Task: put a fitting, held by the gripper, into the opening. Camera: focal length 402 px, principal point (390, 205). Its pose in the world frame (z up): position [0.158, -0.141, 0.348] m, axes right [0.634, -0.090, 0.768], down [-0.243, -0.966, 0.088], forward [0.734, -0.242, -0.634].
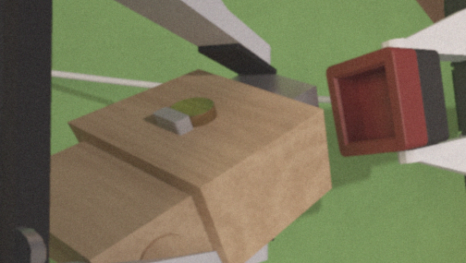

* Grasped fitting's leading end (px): (292, 111)
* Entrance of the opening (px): (363, 106)
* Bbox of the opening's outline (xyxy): [335, 65, 393, 143]
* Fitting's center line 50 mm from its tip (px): (106, 222)
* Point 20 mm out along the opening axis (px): (314, 111)
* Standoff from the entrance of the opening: 28.9 mm
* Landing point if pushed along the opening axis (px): (367, 105)

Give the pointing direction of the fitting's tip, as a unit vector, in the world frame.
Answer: [0.94, 0.34, -0.06]

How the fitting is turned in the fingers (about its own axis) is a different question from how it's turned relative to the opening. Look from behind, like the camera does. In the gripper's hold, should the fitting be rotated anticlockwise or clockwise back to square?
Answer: It should be rotated anticlockwise by 24 degrees.

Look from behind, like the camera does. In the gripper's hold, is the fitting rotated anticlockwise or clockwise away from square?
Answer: It's rotated clockwise by 24 degrees.

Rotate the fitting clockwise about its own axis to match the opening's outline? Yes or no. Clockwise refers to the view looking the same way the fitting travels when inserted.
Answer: No

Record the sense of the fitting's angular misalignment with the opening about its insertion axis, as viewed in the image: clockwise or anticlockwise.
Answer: clockwise

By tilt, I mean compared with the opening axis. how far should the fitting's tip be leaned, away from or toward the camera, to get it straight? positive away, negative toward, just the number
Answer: -4°

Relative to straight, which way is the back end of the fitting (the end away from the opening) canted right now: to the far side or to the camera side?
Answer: Camera side

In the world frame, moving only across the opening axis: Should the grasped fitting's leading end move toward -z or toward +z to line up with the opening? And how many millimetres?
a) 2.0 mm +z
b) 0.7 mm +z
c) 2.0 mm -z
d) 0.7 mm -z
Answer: c

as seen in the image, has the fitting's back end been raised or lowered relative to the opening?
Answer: it's been lowered.

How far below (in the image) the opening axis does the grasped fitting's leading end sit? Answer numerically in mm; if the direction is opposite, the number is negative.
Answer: -0.4

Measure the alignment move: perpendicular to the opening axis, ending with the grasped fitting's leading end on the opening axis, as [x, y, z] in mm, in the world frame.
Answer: [0.0, -0.4, -2.0]

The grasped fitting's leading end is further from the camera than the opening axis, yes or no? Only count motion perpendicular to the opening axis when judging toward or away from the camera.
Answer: No

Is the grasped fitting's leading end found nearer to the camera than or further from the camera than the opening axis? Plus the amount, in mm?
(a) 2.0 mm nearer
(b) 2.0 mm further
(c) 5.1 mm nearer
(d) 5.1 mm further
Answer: a

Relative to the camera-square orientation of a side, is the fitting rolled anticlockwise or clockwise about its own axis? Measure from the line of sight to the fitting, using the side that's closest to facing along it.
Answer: Clockwise
